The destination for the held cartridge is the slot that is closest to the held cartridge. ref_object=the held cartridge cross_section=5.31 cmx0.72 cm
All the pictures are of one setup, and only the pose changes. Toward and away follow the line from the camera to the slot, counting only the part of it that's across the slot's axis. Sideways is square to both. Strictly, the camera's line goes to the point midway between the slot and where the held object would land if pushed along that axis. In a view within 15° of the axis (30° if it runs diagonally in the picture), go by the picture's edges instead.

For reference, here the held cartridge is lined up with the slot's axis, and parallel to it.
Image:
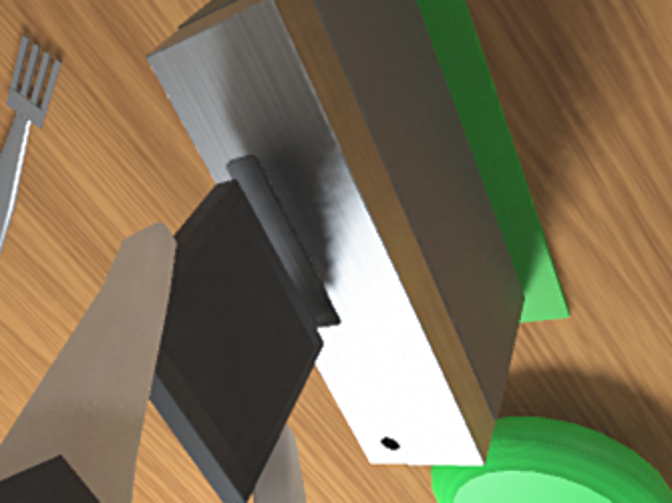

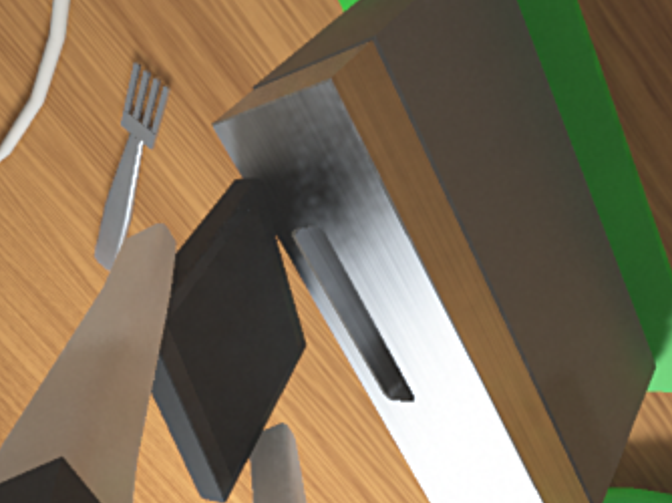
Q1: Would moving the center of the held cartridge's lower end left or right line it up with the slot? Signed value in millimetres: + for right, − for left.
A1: 24.3
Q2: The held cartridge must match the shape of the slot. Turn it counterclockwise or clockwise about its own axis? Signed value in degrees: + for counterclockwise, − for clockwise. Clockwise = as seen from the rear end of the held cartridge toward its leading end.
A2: 17
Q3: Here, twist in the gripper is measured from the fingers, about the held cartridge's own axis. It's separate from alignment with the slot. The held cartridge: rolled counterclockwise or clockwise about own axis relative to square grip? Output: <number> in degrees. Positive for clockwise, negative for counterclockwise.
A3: 13
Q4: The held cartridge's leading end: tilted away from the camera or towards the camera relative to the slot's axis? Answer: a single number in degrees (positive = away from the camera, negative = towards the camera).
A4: 9
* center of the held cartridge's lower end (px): [273, 268]
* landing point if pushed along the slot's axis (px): [277, 264]

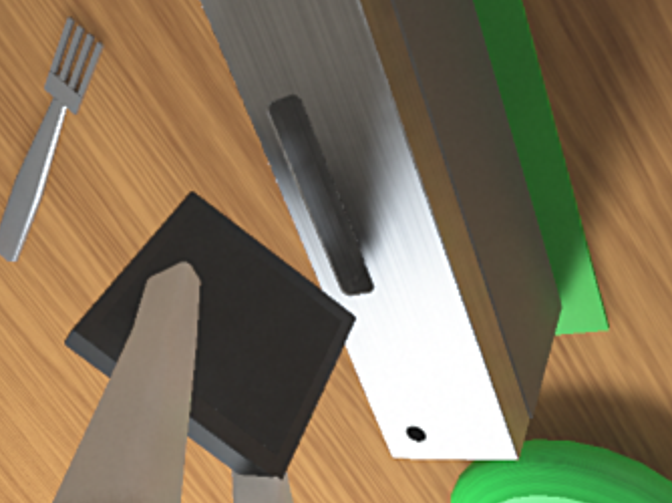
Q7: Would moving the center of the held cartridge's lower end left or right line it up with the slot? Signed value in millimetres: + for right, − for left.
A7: 0.0
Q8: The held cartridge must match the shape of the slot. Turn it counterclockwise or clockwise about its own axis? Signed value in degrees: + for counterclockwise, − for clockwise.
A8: -30
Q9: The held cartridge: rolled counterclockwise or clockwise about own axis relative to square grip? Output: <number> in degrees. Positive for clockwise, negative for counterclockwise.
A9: -30
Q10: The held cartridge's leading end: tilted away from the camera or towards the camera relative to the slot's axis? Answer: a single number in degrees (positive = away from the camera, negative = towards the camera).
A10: -3
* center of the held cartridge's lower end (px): [269, 261]
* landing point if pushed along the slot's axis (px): [291, 235]

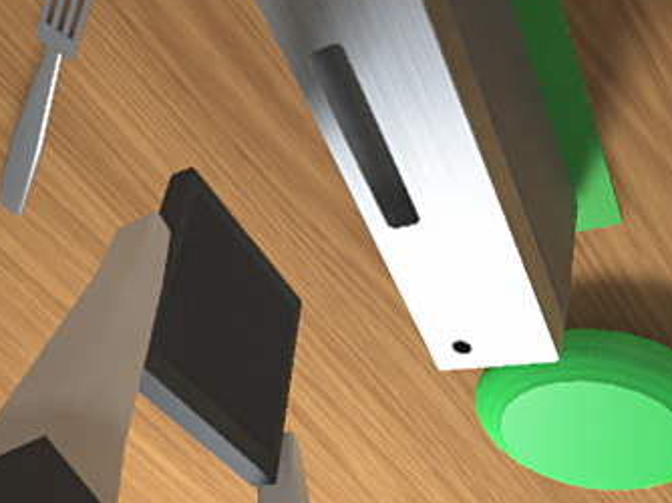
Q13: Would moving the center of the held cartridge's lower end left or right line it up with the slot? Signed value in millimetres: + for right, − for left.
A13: 16.3
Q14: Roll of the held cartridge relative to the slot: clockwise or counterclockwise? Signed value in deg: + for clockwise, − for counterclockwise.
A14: 0
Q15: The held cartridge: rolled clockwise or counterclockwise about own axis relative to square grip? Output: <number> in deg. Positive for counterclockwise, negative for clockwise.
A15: 1
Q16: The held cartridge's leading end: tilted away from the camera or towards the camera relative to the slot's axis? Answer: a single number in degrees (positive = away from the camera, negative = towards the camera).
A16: -2
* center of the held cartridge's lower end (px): [241, 243]
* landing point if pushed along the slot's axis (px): [284, 169]

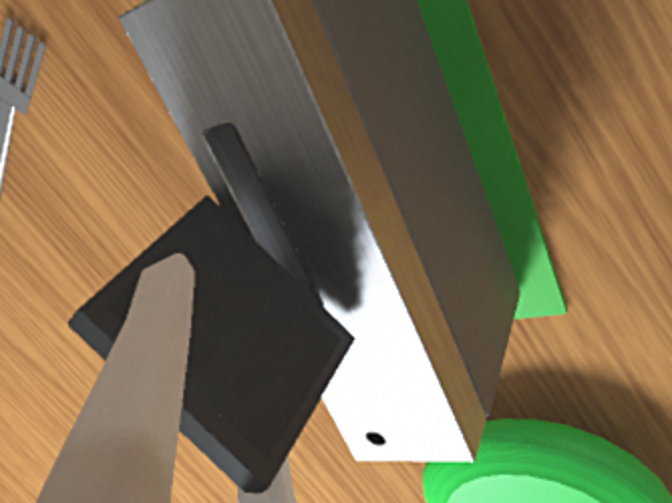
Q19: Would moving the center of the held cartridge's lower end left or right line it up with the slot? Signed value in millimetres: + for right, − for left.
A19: -9.0
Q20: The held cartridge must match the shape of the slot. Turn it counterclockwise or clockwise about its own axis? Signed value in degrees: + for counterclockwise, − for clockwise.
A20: -27
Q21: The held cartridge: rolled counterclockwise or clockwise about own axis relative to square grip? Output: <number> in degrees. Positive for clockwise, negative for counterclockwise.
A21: -27
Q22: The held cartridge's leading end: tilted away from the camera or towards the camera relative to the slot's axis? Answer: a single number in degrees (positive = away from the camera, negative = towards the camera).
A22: 3
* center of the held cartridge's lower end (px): [275, 273]
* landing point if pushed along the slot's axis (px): [279, 266]

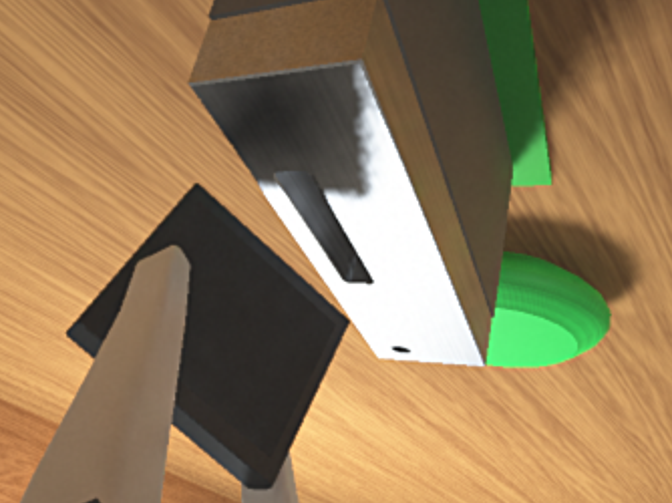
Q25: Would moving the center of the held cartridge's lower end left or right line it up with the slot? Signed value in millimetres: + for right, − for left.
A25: 13.7
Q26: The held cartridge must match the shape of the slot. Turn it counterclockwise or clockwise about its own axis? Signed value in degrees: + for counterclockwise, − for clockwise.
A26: -36
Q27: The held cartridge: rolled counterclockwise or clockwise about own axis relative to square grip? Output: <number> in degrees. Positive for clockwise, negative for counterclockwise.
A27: -24
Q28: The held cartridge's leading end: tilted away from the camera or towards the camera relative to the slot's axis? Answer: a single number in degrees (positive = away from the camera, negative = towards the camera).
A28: 22
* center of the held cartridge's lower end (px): [268, 258]
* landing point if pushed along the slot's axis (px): [278, 221]
